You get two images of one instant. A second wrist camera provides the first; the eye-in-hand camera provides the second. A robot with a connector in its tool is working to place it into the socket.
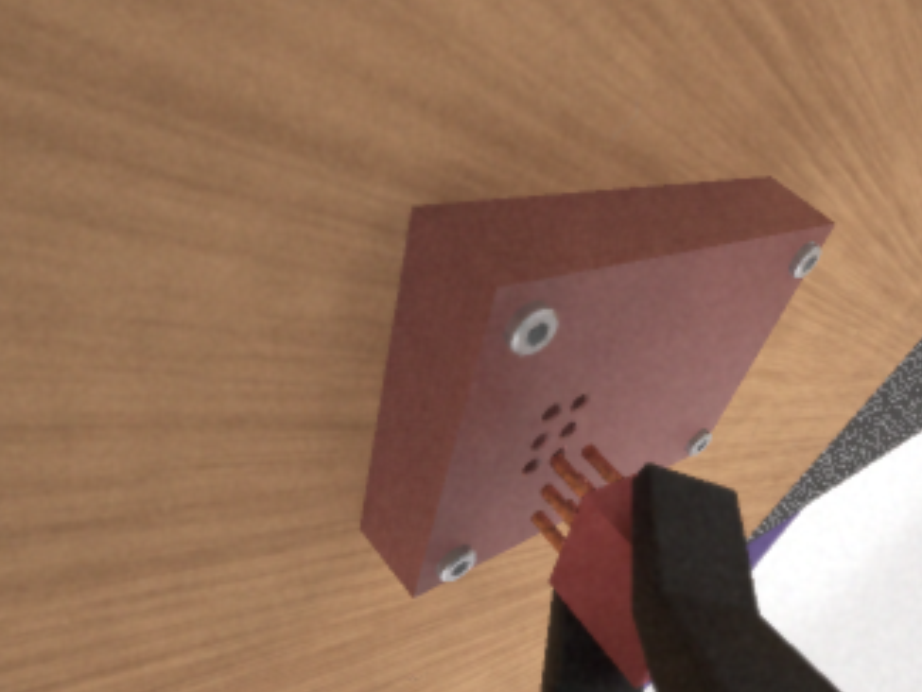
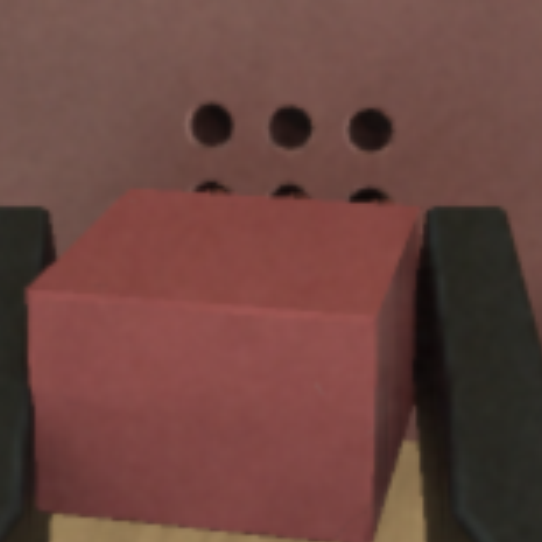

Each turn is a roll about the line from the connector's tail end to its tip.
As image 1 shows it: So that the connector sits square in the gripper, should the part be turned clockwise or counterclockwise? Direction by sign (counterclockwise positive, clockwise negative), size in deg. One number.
0.0

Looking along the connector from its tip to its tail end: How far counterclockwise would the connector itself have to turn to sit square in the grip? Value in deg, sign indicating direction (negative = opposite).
0.0
